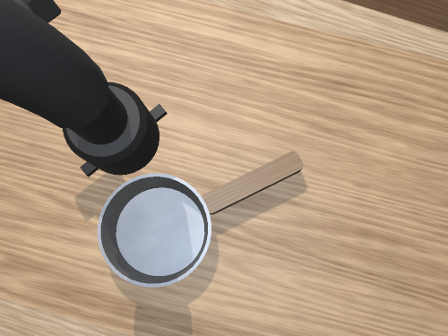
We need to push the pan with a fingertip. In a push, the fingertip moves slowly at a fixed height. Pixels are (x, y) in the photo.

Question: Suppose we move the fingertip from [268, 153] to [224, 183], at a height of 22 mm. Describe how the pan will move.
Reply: It slides along with almost no turn.
